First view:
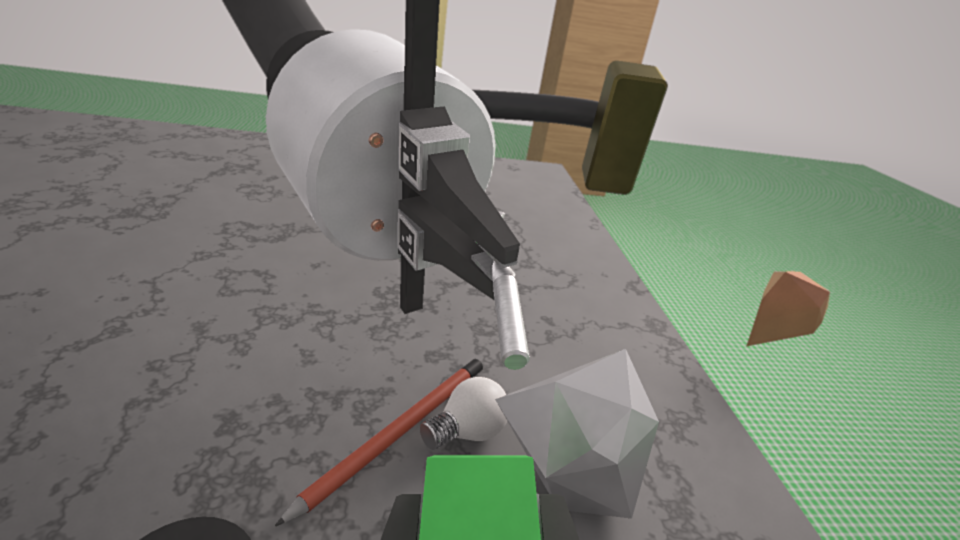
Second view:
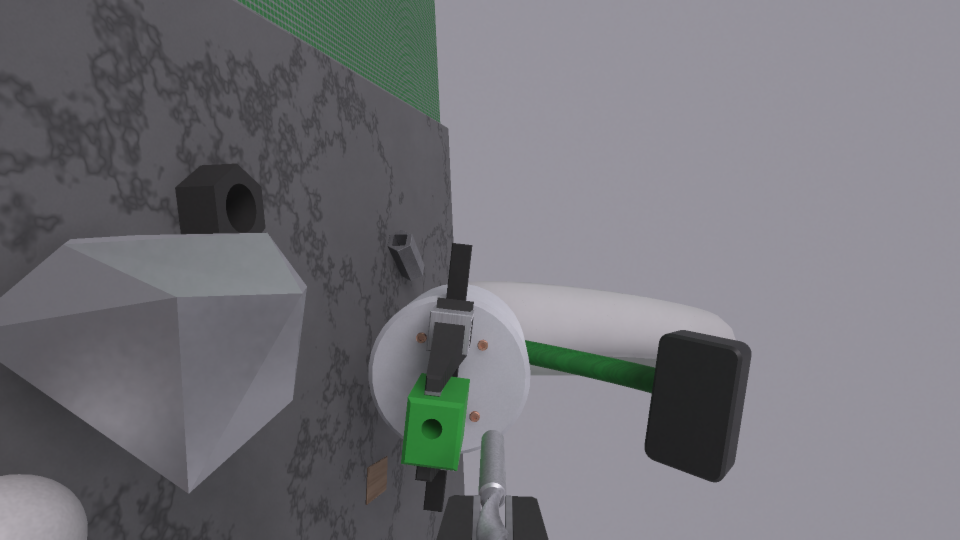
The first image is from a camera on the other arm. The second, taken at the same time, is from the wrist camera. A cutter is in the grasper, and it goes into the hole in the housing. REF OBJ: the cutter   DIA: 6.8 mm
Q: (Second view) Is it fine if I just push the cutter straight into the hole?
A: Not yet. Tilt the cutter's tail end 3° towards the camera, pivoting on its leading end. Shift the cutter 19 mm left and 8 mm away from the camera. Then slide it straight in.
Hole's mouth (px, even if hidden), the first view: (489, 476)
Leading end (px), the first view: (515, 362)
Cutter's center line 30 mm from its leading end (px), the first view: (504, 282)
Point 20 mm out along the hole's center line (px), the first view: (488, 407)
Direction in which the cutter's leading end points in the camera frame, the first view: [0.05, 0.61, -0.79]
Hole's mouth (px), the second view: (431, 429)
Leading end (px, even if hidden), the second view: (492, 439)
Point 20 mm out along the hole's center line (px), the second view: (422, 455)
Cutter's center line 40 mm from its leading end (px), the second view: (492, 524)
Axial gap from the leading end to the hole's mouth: 17 mm
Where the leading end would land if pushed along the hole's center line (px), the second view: (493, 418)
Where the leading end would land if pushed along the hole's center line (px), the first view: (520, 423)
